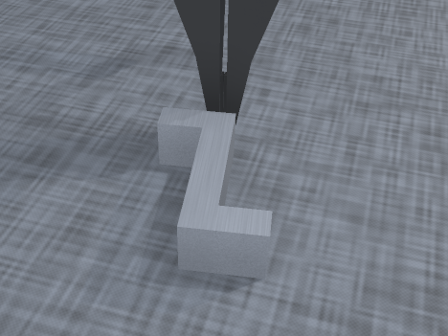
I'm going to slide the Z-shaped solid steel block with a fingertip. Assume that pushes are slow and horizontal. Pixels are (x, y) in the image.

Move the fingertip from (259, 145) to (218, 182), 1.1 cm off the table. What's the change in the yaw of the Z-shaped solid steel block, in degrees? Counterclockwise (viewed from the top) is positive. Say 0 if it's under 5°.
17
